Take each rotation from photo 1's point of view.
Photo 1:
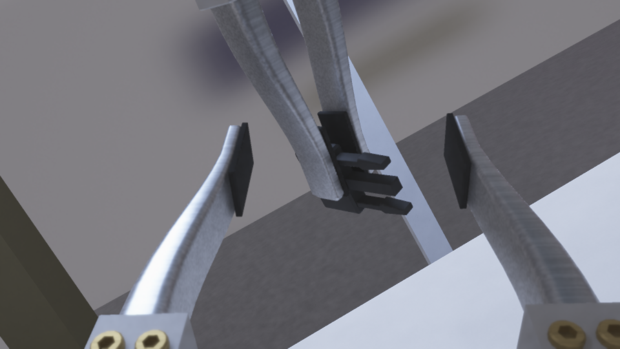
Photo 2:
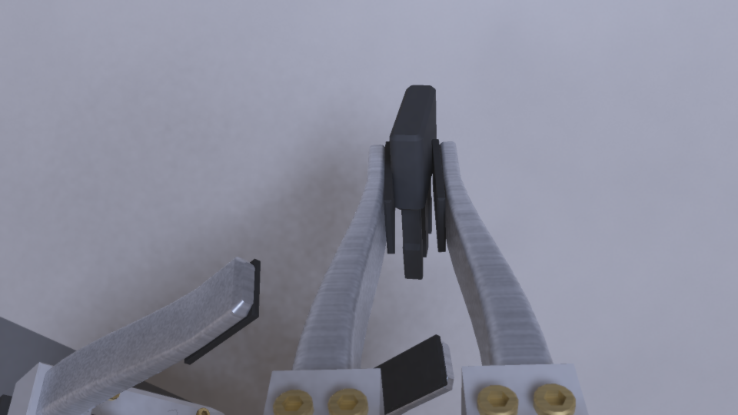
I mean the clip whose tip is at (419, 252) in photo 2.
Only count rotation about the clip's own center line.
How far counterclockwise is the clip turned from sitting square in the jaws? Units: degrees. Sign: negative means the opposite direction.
9
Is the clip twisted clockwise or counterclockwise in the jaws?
counterclockwise
